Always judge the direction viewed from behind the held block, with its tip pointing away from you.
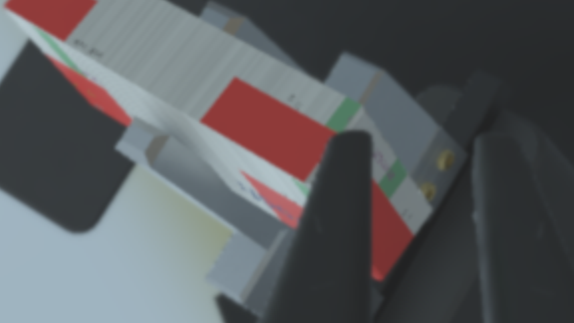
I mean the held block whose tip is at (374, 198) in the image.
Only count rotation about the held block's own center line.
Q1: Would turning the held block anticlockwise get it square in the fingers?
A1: no
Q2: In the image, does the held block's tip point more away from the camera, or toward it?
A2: toward
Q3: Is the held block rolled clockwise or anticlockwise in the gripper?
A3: anticlockwise
